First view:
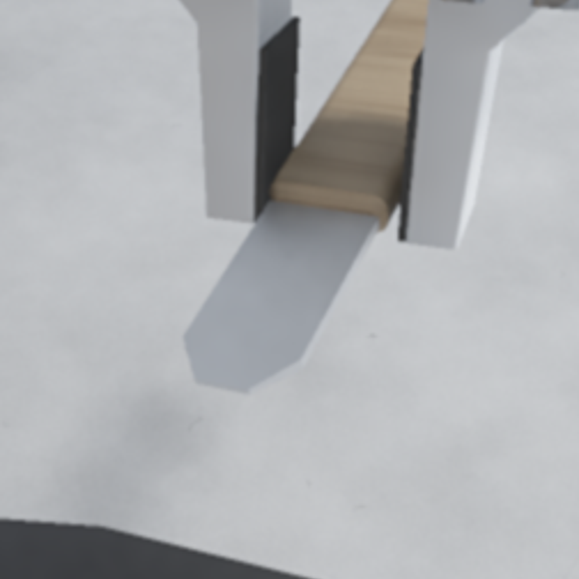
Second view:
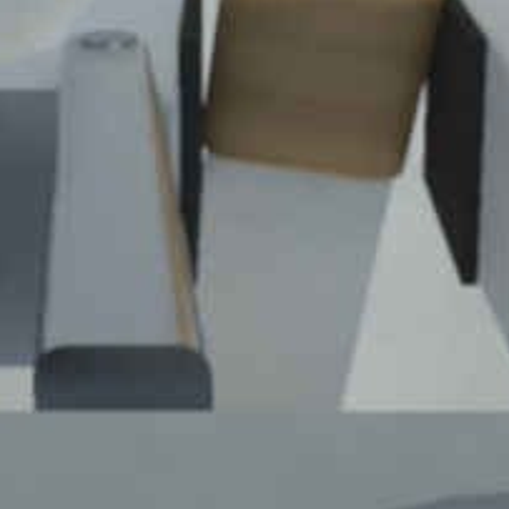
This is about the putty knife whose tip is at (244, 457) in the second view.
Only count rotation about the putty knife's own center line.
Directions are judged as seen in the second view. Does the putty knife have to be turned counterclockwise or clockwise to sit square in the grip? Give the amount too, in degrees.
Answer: Counterclockwise, 4 degrees
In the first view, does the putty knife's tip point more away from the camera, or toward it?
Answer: Toward
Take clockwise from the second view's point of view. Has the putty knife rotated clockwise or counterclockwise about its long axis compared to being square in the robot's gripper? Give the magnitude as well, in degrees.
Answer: Clockwise, 4 degrees
